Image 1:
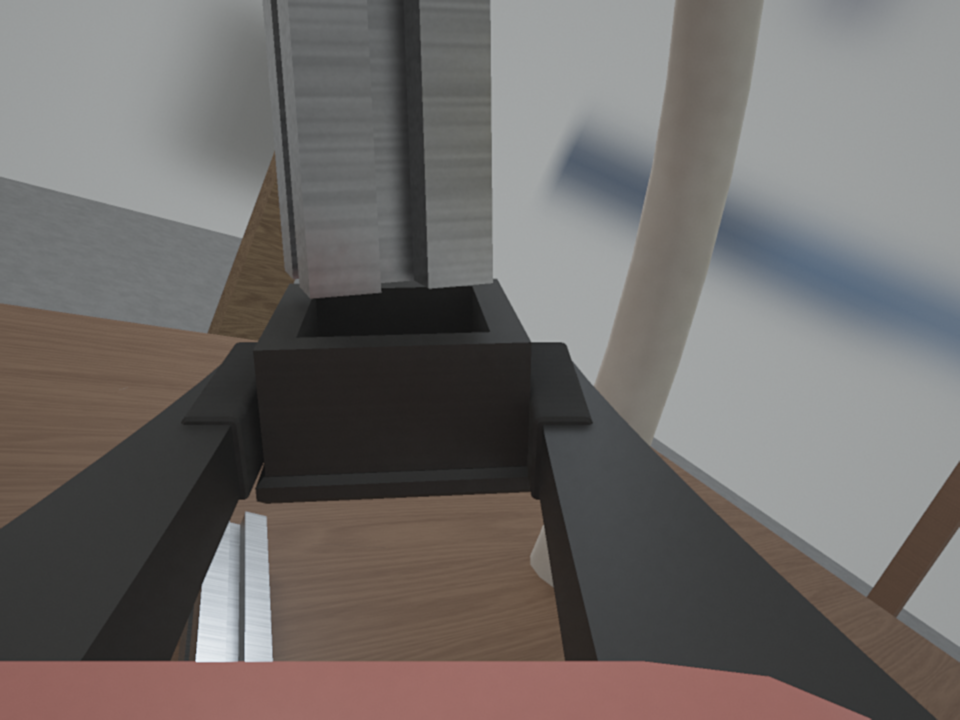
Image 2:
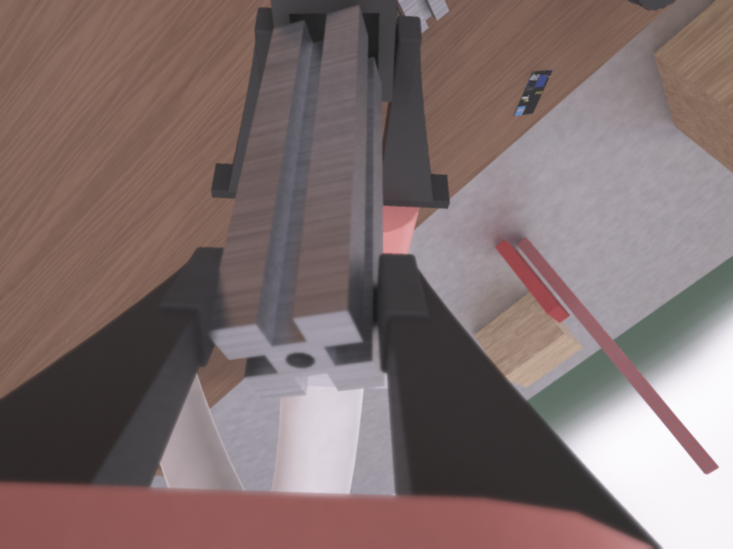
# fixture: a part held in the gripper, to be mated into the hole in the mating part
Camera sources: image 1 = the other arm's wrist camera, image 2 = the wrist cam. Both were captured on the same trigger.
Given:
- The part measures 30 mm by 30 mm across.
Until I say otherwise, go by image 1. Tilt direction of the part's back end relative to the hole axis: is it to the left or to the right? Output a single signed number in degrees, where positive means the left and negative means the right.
+1

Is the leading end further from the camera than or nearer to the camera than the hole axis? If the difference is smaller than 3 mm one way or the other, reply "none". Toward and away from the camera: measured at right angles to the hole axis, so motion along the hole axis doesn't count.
none

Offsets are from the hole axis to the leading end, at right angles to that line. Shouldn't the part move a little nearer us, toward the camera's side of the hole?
Yes

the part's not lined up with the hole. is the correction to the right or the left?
to the right

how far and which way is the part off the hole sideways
1.9 mm left

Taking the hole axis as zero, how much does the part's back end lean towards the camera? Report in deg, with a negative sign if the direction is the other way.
-4

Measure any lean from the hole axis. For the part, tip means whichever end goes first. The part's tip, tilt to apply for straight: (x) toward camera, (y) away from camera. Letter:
y

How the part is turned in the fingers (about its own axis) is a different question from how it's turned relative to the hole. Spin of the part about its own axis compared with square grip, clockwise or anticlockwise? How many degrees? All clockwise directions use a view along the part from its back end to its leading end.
Anticlockwise, 18°

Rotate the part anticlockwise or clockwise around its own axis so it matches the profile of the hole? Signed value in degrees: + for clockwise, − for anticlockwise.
+15
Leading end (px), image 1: (382, 276)
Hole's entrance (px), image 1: (394, 308)
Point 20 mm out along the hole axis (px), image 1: (390, 193)
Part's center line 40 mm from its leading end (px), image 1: (370, 31)
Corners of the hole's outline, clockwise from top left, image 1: (315, 289), (472, 285), (490, 332), (295, 337)
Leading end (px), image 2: (329, 57)
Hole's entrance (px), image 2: (335, 53)
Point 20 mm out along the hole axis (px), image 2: (334, 88)
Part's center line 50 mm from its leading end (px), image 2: (320, 146)
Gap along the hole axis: 5.4 mm
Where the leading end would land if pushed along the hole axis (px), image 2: (330, 48)
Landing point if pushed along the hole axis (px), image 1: (383, 305)
